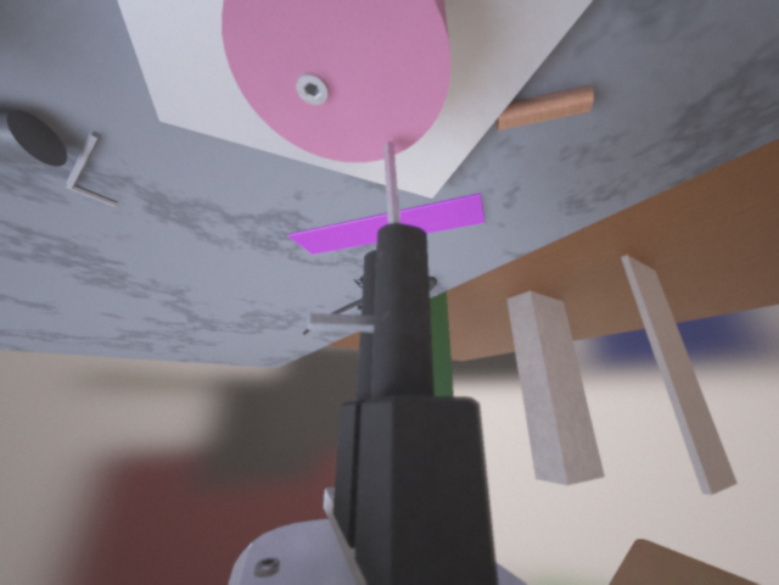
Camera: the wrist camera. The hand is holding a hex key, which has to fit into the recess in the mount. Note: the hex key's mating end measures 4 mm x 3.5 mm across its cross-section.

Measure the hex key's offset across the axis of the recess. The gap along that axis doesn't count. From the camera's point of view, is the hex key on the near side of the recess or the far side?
The far side.

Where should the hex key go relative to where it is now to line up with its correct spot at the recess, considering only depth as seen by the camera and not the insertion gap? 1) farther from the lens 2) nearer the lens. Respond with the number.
2

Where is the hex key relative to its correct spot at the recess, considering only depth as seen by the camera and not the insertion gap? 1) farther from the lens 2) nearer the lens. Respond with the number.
1

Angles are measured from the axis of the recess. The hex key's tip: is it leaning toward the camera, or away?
away

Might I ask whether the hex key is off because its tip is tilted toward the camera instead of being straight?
No

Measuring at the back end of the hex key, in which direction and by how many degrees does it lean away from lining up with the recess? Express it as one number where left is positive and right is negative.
-3°

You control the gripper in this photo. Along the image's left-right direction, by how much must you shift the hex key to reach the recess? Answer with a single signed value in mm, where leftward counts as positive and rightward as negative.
+24.9 mm
